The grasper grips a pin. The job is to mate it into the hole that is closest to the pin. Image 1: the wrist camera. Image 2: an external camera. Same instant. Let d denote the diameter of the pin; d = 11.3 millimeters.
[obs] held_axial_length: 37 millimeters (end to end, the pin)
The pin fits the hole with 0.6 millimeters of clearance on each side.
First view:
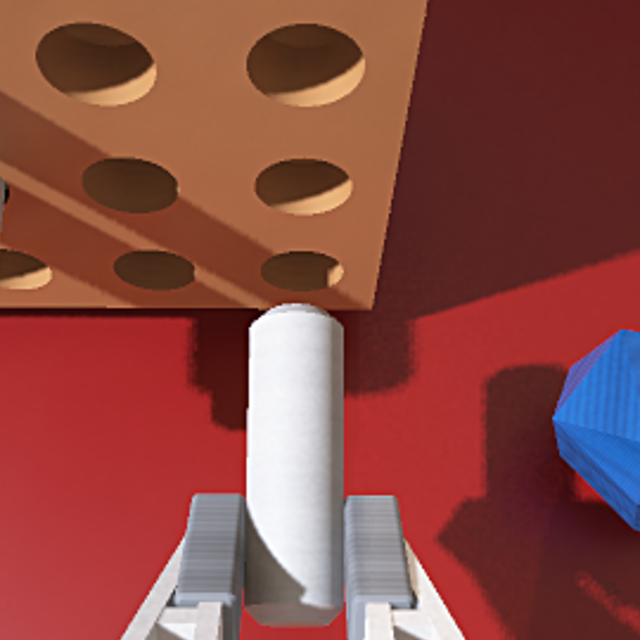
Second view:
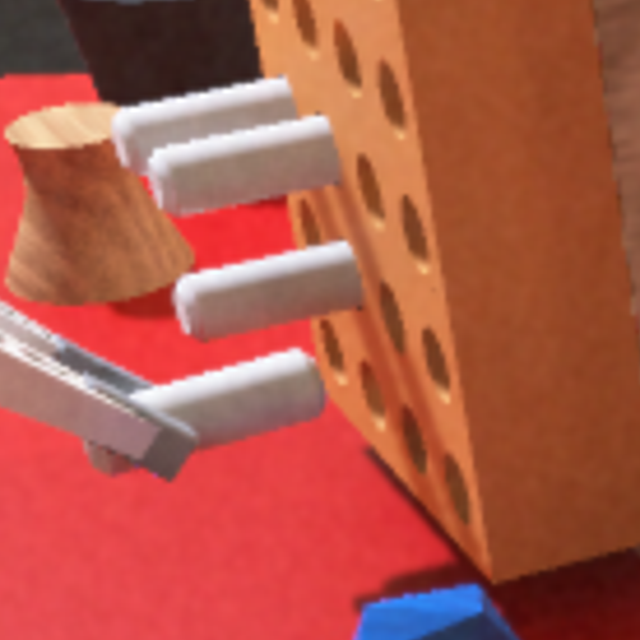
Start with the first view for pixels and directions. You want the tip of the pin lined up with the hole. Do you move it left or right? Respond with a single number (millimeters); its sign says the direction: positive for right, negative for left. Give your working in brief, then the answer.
Tip at (297, 316), hole at (303, 187)
Gap along the axis ≈ 19.0 mm
Pushed straight in, it lands at (298, 180)
Its miss has a component of 5.0 px left
Scale that way ≈ 7.82 px/mm
Offset = 5.0 / 7.82 = 0.6 mm
Answer: 0.6

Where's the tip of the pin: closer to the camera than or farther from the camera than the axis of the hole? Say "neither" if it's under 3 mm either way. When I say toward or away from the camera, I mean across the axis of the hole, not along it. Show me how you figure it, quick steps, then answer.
The first view: tip at (297, 316), hole at (303, 187)
The second view: tip at (318, 380), hole at (436, 364)
Let g be the gap along the axis, d the offset away from the first view's camera, and s the offset to the right in the first view
s ≈ -0.6 mm
In the first view it looks 15.0 mm out along the axis: 0.84 g + 0.55 d = 15.0
In the second view it looks -1.7 mm across the axis (down is positive): 0.92 d + 0.4 s = -1.7
Solving: g = 18.9 mm, d = -1.6 mm
Answer: neither

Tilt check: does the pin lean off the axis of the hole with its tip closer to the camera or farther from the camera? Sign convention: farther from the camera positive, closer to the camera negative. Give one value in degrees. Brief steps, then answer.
If it were straight, the pin would be seen about 64° from end-on
It's seen about 67° from end-on
Its rear end leans 67 - 64 = 3° farther from the camera, so its tip points closer to the camera
Answer: -3
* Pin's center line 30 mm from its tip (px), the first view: (294, 562)
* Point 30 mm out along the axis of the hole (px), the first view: (301, 406)
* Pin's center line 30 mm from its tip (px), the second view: (131, 433)
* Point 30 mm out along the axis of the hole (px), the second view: (253, 407)
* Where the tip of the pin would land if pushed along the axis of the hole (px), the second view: (433, 353)
